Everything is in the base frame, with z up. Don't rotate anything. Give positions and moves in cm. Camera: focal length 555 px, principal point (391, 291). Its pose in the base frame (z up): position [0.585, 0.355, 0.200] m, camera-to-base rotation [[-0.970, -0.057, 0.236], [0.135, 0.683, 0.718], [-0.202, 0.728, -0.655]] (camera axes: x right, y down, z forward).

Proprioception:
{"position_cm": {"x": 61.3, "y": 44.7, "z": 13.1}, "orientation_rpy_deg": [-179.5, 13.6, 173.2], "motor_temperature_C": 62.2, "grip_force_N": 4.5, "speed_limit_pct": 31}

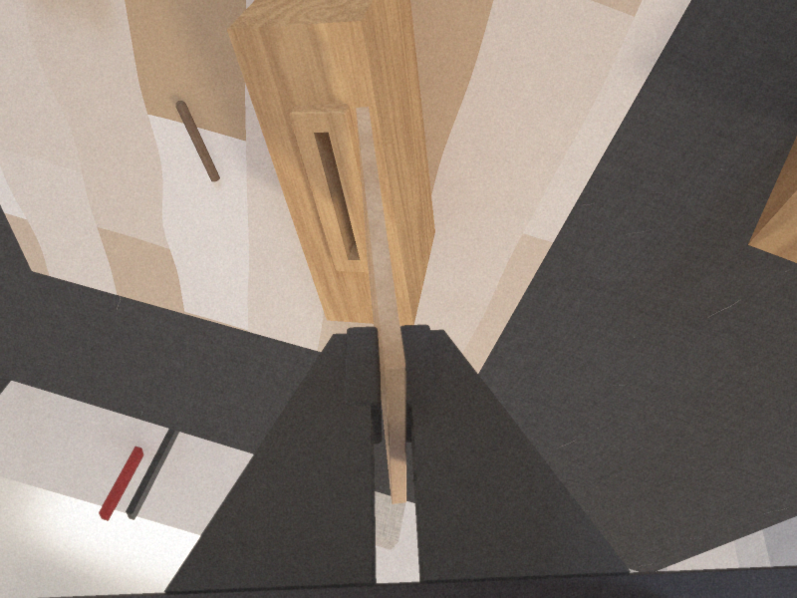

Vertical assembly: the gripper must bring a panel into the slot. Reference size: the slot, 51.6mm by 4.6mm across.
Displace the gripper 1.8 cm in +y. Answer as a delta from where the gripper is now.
{"x": 0.0, "y": 1.8, "z": 0.0}
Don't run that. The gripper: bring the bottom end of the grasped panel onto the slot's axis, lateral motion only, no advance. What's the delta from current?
{"x": 1.5, "y": 1.4, "z": 0.0}
